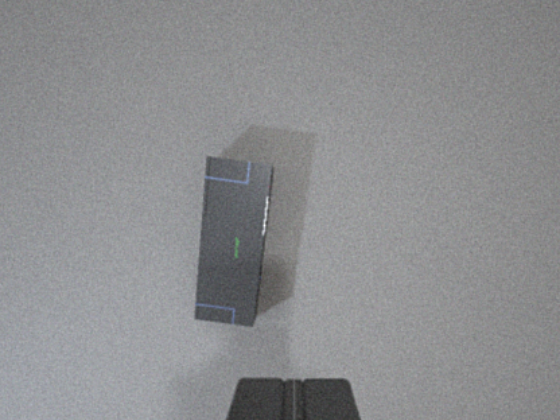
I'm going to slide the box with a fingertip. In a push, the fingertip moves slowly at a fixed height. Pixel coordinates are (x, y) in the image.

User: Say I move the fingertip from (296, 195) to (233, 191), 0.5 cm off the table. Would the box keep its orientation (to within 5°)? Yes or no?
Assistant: No
